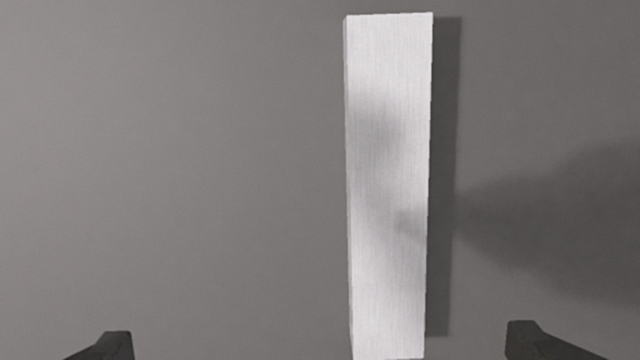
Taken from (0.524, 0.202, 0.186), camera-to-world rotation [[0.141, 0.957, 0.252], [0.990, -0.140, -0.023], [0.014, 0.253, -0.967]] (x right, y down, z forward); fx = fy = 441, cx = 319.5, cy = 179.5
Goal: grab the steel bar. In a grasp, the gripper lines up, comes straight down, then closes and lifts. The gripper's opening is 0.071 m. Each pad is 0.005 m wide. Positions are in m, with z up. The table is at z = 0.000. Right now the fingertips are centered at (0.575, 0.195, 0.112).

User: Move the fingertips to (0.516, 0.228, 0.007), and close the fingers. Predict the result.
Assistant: It swings in the fingers, since they grip too far from its center of mass.

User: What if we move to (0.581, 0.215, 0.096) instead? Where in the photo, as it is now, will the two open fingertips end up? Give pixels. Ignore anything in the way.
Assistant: (253, 314) and (564, 306)
